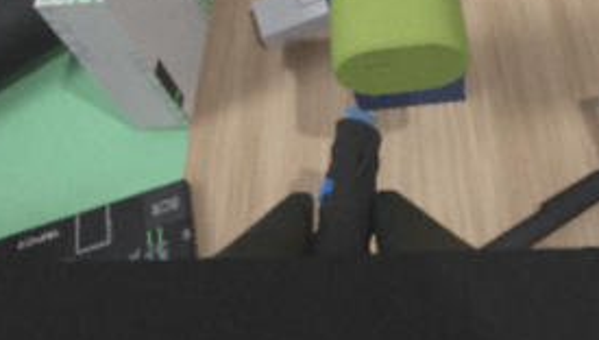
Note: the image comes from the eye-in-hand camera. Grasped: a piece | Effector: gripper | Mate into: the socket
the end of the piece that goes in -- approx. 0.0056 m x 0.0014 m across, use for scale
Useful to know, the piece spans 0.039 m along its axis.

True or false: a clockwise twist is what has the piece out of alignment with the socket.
True
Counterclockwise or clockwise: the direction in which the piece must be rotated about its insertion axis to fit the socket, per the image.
counterclockwise
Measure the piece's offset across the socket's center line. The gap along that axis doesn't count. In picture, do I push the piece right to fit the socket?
Yes
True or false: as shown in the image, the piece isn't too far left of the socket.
False
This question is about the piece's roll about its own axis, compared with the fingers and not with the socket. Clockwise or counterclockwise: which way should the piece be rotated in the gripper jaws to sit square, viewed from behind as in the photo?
Counterclockwise
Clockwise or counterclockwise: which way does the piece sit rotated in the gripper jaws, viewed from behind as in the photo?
Clockwise
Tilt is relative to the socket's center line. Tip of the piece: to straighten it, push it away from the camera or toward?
Toward
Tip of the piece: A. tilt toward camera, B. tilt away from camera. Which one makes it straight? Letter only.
A
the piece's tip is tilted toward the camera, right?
no
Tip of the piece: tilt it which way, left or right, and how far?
6° to the left
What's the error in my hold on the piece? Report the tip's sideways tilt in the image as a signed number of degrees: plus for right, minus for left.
6°
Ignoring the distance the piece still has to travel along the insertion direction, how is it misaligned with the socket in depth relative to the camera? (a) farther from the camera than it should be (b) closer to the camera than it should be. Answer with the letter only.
b
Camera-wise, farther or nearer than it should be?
Nearer
